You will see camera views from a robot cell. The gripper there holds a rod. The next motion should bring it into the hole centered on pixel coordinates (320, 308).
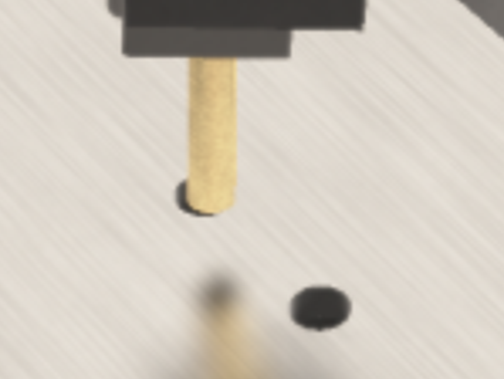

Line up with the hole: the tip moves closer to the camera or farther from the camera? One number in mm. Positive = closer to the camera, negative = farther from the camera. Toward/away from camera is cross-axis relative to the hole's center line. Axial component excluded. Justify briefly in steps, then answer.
Tip at (211, 199), hole at (320, 308)
Gap along the axis ≈ 5.9 mm
Pushed straight in, it lands at (215, 246)
Its miss has a component of 67.3 px farther from the camera
Scale that way ≈ 7.9 px/mm
Offset = 67.3 / 7.9 = 8.5 mm
So: 8.5
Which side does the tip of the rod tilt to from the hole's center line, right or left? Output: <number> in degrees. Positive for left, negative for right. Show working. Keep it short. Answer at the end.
Tip at (211, 199)
10 mm back along its center line: (212, 106)
If it were straight, that would be at (206, 116)
The difference has a component of 6.1 px right
At about 11.32 px/mm, that's 6.1 / 11.32 = 0.5 mm
Its back end leans asin(0.5 / 10) = 3° that way, so its tip points left
So: 3
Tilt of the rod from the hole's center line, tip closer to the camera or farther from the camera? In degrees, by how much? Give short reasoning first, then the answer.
If it were straight, the rod would be seen about 46° from end-on
It's seen about 55° from end-on
Its back end leans 55 - 46 = 9° farther from the camera, so its tip points closer to the camera
So: Closer, 9°
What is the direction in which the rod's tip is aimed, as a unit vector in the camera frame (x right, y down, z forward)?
[0.00, 0.87, 0.49]
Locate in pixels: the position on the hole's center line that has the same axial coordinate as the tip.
(317, 260)
